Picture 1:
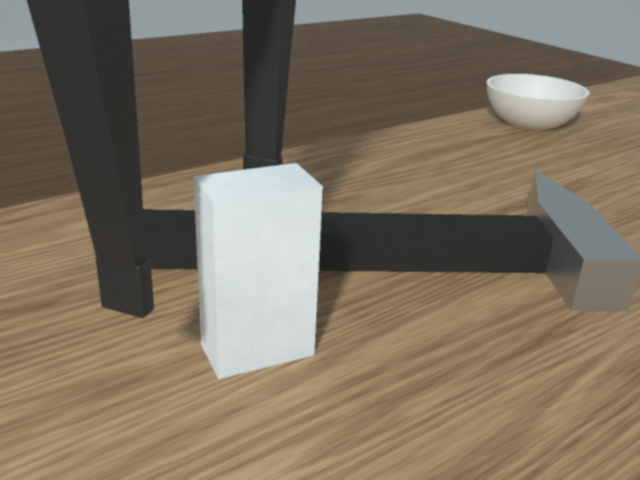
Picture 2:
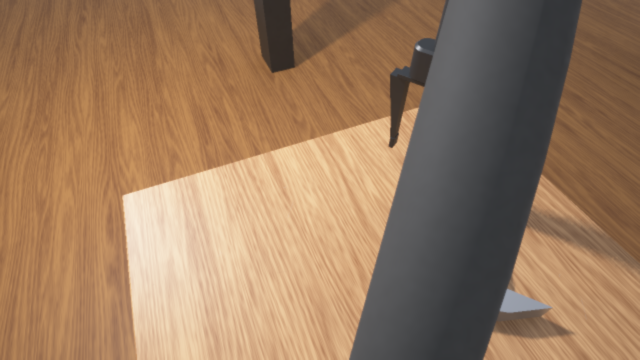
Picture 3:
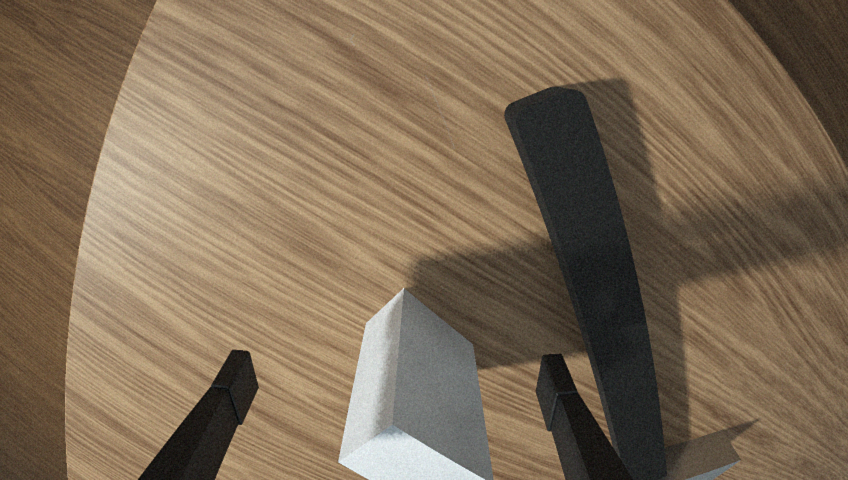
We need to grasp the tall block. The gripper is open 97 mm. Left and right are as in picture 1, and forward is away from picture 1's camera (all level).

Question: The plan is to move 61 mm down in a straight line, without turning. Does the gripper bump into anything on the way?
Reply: Yes
